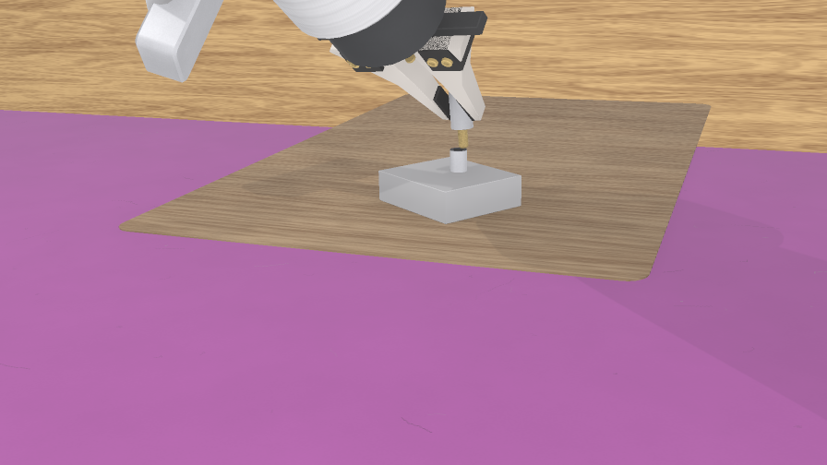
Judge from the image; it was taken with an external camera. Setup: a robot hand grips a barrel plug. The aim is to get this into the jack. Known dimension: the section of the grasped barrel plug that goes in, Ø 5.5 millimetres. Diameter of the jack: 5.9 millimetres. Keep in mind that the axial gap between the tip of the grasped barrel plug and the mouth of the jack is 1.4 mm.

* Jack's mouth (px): (458, 149)
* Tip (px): (463, 147)
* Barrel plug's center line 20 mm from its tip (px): (461, 111)
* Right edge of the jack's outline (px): (463, 149)
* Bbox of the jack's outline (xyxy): [453, 148, 463, 150]
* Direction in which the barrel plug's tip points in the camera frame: [0.09, 0.96, 0.28]
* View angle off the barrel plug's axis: 79°
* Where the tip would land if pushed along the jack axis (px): (463, 150)
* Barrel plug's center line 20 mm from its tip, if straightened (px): (463, 111)
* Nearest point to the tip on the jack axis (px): (458, 146)
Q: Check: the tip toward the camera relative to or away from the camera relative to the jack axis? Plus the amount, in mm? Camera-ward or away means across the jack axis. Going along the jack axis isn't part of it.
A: Can't tell exactly from this view: somewhere between 8.0 mm toward and 3.0 mm away. I'd look again from closer, or from another side.
